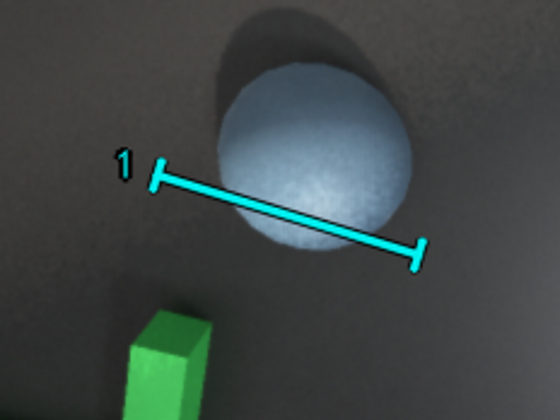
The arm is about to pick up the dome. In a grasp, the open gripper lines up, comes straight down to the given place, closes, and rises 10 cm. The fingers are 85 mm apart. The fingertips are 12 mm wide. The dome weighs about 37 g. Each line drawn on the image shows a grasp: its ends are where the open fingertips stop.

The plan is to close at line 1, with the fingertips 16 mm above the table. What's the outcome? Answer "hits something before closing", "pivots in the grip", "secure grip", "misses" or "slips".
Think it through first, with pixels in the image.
Open fingertips: [157, 175] and [418, 255]
Way in: clear.
The fingers overlap it by 13 mm from their tips.
They meet a corner or a slope.
That's too steep for friction to hold.
Answer: slips
